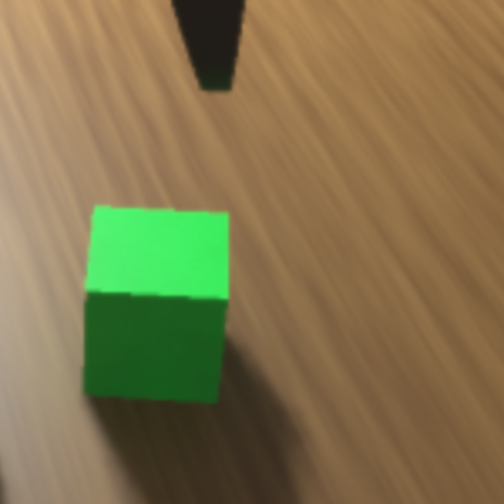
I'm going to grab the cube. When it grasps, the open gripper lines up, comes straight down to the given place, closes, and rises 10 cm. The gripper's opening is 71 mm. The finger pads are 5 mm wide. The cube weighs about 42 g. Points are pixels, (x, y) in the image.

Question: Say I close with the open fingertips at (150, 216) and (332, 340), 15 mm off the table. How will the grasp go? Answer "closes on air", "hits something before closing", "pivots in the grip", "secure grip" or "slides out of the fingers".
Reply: slides out of the fingers
